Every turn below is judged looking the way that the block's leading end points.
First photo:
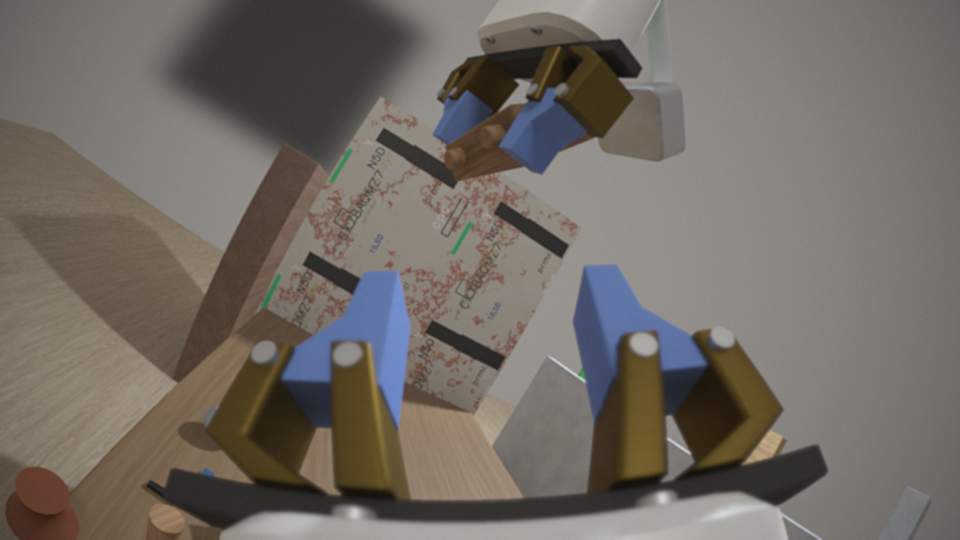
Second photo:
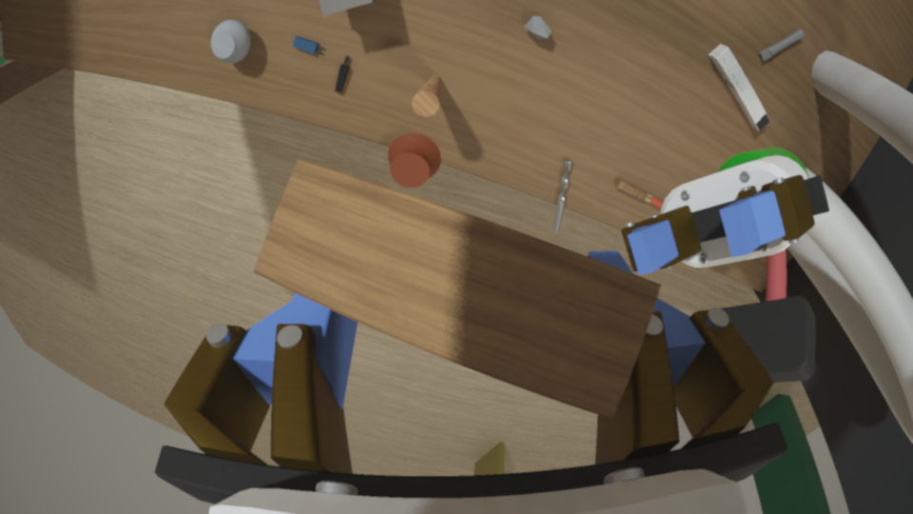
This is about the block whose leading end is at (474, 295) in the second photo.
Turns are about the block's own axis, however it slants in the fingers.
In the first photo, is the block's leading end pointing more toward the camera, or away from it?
toward
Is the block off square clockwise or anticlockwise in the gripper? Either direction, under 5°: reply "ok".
clockwise
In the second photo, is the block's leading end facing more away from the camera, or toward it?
away
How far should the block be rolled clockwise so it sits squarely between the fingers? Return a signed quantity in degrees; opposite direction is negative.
-23
